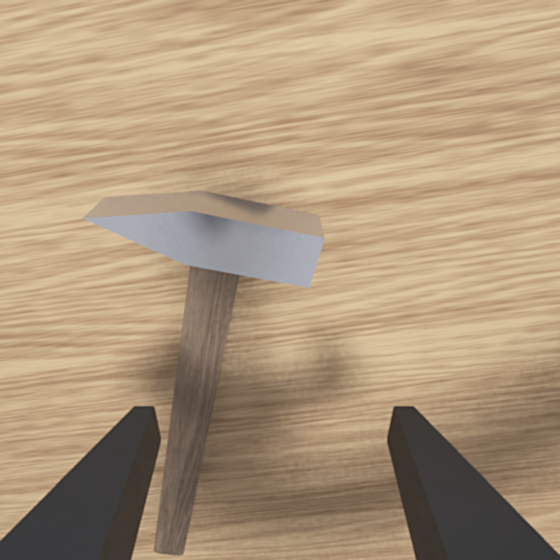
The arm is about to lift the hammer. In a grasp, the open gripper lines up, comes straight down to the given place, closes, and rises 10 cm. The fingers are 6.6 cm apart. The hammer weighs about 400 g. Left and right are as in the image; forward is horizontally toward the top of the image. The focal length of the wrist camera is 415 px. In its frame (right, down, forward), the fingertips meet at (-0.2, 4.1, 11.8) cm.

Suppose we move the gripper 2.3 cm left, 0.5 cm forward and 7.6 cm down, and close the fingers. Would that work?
No.

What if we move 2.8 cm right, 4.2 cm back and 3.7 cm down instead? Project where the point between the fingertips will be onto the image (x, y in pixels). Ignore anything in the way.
(343, 418)

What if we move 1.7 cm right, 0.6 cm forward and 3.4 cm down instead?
(322, 331)

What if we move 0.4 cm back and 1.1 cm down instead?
(274, 403)

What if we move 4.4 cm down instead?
(274, 327)

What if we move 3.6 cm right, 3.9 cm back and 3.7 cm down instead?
(362, 414)

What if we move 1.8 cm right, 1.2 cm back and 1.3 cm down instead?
(328, 414)
